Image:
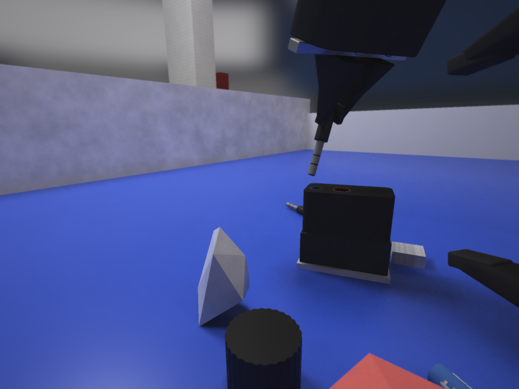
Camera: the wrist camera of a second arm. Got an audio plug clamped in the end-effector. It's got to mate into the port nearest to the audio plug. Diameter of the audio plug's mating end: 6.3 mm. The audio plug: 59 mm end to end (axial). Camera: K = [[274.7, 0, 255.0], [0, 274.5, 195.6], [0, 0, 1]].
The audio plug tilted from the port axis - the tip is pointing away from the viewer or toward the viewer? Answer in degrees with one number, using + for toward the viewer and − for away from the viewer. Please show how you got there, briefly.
If it were straight, the audio plug would be seen about 80° from end-on
It's seen about 94° from end-on
Its top leans 94 - 80 = 14° away from the viewer, so its tip points toward the viewer
Answer: 14
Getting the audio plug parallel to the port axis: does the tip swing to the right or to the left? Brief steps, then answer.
Tip at (311, 175)
30 mm back along its center line: (320, 140)
If it were straight, that would be at (312, 138)
The difference has a component of 8.5 px to the right
At about 1.25 px/mm, that's 8.5 / 1.25 = 6.8 mm
Its top leans asin(6.8 / 30) = 13° that way, so its tip points to the left
Answer: right
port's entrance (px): (316, 188)
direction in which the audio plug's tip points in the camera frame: [-0.26, 0.96, 0.05]
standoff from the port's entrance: 10.2 mm
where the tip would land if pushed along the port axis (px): (310, 187)
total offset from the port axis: 4.9 mm
